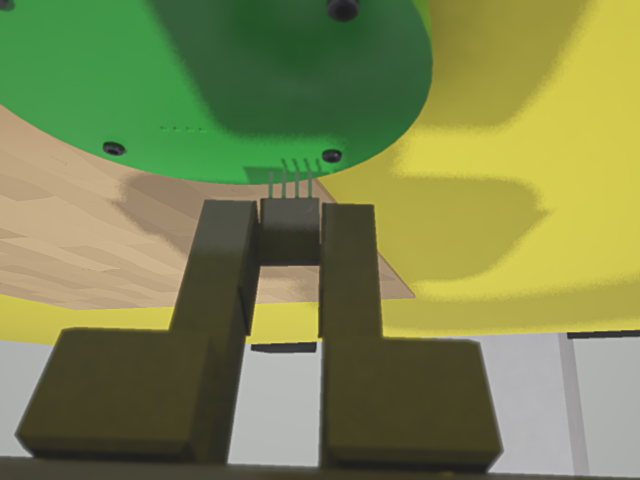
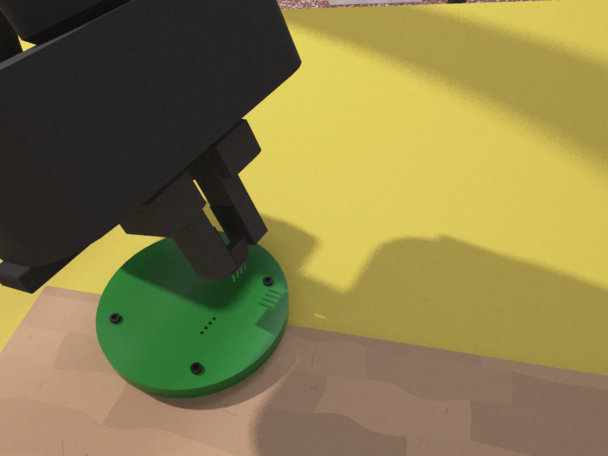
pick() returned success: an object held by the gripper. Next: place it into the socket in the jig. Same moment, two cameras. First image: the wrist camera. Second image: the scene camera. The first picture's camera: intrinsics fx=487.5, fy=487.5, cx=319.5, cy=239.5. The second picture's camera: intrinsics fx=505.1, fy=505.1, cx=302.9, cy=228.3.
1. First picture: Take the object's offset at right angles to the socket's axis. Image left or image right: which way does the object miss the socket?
Image right
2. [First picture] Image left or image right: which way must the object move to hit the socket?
Image left
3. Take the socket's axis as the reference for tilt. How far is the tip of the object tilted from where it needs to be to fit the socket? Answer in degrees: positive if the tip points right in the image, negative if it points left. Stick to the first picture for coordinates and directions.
-2.0°
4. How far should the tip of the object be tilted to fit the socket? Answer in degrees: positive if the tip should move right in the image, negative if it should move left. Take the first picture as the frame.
+2.0°
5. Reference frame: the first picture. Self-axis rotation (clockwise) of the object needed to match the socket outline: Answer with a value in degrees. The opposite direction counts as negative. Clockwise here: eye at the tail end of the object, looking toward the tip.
+0.7
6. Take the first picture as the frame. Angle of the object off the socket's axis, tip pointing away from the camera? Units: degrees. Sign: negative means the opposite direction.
+3.2
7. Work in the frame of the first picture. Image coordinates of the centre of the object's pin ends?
(290, 172)
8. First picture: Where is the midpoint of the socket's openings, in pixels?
(183, 129)
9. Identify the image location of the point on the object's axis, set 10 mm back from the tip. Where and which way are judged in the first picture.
(290, 219)
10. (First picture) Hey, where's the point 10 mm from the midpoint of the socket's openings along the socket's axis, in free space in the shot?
(177, 174)
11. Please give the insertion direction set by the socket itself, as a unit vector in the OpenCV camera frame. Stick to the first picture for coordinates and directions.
[0.03, -0.95, 0.30]
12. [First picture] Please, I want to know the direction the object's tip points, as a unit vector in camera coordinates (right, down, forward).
[-0.01, -0.94, 0.35]
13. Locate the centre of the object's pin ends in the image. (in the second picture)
(239, 275)
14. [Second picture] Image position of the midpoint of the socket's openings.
(208, 325)
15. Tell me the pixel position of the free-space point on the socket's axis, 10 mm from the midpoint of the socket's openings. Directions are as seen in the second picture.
(204, 311)
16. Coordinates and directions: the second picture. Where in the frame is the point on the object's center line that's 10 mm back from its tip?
(236, 258)
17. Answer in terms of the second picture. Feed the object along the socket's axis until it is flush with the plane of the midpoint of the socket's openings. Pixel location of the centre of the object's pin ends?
(241, 287)
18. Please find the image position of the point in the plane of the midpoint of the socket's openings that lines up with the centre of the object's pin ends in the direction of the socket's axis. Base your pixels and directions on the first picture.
(292, 134)
